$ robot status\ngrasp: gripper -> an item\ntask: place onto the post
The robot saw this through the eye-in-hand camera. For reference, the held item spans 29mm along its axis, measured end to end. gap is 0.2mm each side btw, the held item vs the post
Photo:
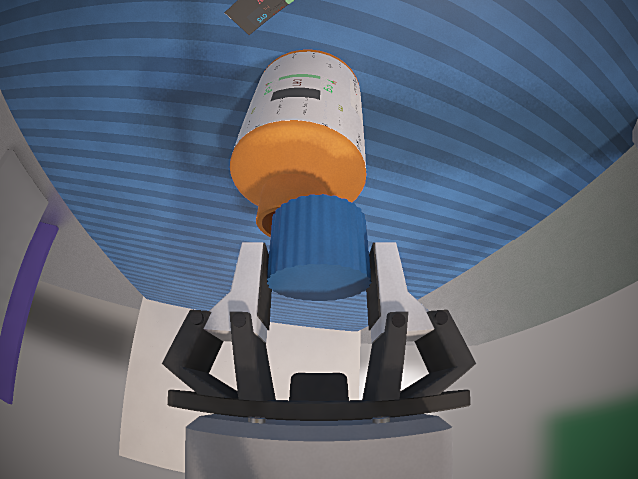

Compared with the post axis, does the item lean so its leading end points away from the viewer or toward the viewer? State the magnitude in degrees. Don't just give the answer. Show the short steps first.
If it were straight, the item would be seen about 57° from end-on
It's seen about 57° from end-on
Its tail end leans 57 - 57 = 0°
Answer: 0°
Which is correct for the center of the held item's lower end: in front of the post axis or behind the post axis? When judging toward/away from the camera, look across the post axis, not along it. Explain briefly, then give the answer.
Leading end at (318, 222), post at (290, 226)
Gap along the axis ≈ 8.1 mm
Pushed straight on, it lands at (319, 207)
Its miss has a component of 21.6 px toward the viewer
Scale that way ≈ 1.18 px/mm
Offset = 21.6 / 1.18 = 18.3 mm
Answer: In front
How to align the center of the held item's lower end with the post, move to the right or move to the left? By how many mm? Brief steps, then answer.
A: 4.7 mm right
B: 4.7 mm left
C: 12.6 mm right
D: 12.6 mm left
Leading end at (318, 222), post at (290, 226)
Gap along the axis ≈ 8.1 mm
Pushed straight on, it lands at (319, 207)
Its miss has a component of 27.0 px to the right
Scale that way ≈ 2.14 px/mm
Offset = 27.0 / 2.14 = 12.6 mm
Answer: D
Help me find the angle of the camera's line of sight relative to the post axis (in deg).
59°
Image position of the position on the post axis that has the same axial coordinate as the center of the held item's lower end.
(289, 240)
